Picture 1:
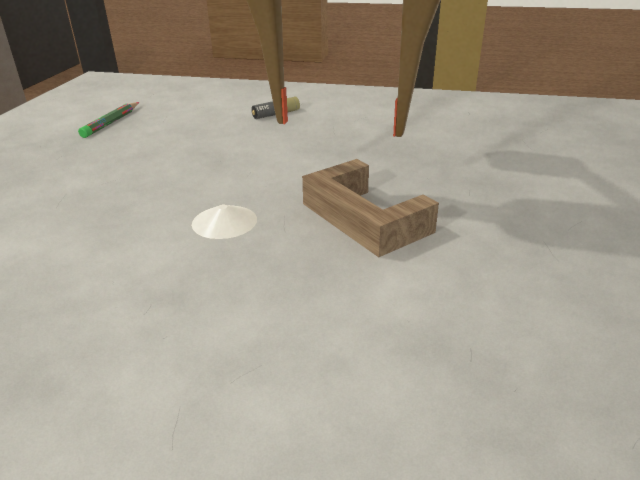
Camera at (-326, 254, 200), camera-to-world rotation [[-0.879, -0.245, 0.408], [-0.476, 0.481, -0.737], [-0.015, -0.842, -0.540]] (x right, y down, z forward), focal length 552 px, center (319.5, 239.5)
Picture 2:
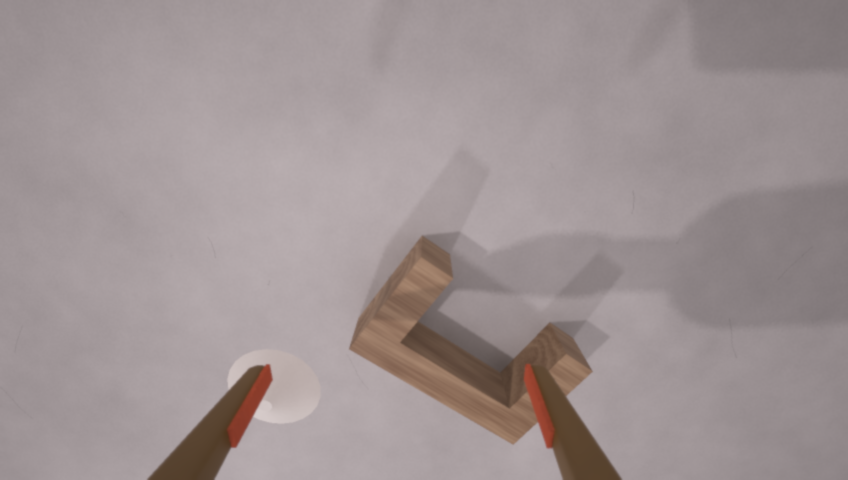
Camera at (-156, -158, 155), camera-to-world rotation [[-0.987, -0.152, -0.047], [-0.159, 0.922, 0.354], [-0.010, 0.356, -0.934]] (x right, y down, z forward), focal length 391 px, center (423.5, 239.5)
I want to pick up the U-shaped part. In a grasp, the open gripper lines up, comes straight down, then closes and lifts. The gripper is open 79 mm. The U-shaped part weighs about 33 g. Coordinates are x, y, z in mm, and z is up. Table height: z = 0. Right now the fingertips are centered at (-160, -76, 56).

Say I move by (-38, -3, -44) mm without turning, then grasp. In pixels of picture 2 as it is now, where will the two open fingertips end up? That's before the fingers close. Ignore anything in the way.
(401, 308) and (590, 307)

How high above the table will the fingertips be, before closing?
12 mm

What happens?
A finger hits the U-shaped part on the way in.

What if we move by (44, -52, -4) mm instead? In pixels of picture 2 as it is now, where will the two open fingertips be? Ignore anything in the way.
(116, 185) and (409, 183)

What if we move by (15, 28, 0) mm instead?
(225, 433) and (459, 433)

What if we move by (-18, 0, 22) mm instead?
(308, 435) and (609, 436)

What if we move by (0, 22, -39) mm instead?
(305, 352) and (490, 352)

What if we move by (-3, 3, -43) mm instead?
(317, 309) and (505, 309)

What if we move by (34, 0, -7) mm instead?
(175, 343) and (417, 343)

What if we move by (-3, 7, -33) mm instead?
(309, 331) and (507, 331)
